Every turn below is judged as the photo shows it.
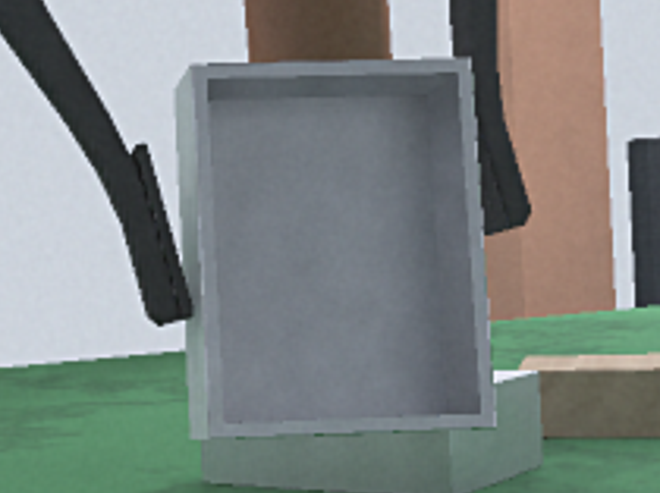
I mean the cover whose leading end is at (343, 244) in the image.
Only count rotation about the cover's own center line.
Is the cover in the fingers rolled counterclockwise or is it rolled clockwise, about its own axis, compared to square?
clockwise
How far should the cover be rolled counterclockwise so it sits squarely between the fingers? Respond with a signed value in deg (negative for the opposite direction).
13.4
